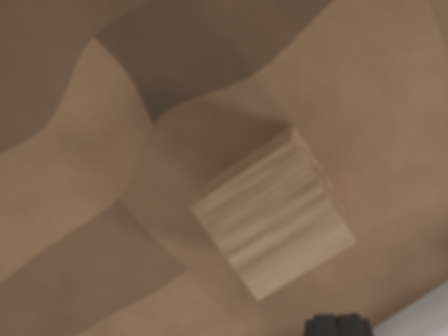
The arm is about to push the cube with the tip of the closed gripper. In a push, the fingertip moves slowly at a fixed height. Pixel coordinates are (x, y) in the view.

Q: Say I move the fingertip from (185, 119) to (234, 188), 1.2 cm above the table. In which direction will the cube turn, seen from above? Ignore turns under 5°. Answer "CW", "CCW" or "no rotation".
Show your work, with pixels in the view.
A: In the view, it goes mostly down.
The center of mass is at (276, 208). Projected to the push's height, it's at (278, 201).
The push's line passes left of the center of mass.
Pushing down, left of the center of mass, turns it counterclockwise.
Answer: CCW
